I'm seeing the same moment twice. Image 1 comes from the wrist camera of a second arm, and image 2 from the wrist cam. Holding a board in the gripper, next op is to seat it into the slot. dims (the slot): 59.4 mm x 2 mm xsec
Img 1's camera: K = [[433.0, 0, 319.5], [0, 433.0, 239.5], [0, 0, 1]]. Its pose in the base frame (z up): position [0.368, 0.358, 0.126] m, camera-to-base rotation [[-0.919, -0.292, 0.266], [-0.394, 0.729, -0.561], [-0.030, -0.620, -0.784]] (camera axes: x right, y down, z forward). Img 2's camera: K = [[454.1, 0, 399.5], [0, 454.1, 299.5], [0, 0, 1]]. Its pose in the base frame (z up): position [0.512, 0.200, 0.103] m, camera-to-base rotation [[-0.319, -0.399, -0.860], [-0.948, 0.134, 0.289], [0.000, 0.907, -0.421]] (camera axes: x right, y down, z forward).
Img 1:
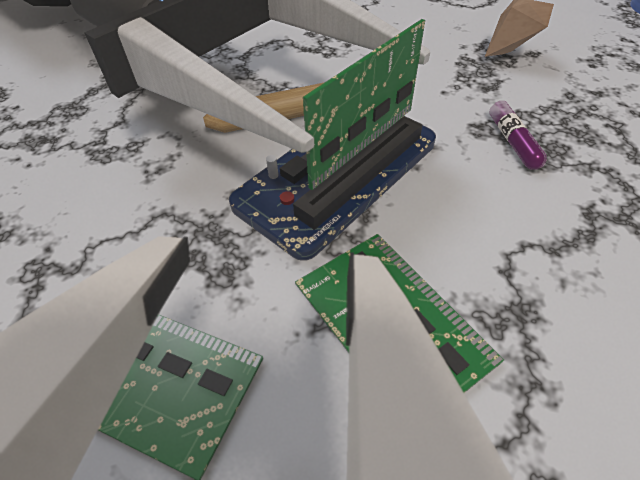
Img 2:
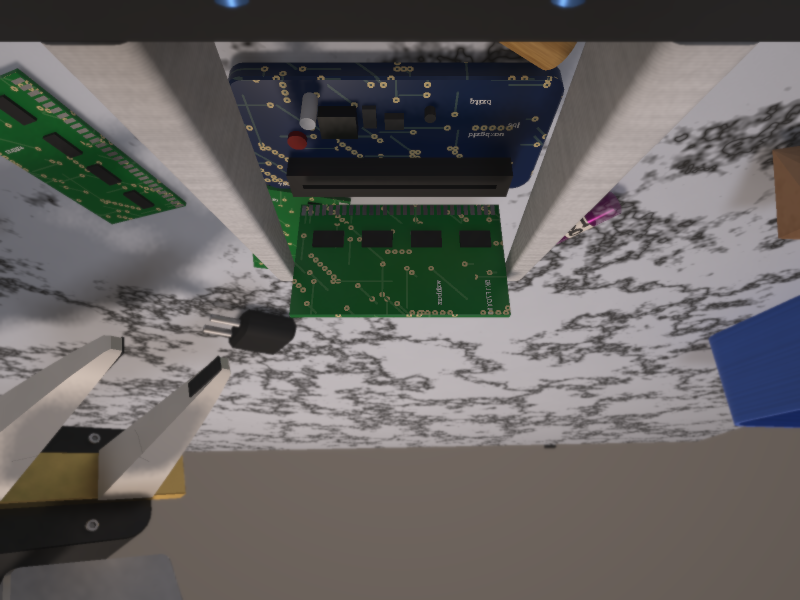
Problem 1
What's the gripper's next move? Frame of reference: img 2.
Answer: It's lined up and straight, so push it straight in.
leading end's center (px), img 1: (363, 146)
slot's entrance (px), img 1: (362, 160)
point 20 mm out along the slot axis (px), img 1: (365, 117)
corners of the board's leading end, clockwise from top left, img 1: (310, 187), (406, 110), (409, 111), (314, 189)
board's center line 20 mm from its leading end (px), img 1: (367, 99)
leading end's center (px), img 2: (399, 205)
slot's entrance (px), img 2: (399, 186)
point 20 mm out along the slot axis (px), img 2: (399, 242)
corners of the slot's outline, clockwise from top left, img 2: (304, 184), (495, 184), (494, 188), (305, 188)
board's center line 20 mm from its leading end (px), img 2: (399, 263)
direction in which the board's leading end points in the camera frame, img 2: [0.00, -0.91, 0.42]
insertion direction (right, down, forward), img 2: [0.00, -0.91, 0.42]
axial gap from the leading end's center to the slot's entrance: 7 mm
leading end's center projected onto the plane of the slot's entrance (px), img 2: (399, 186)
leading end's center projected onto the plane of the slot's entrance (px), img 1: (363, 160)
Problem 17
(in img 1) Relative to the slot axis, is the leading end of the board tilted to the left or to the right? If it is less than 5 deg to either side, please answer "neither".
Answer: neither
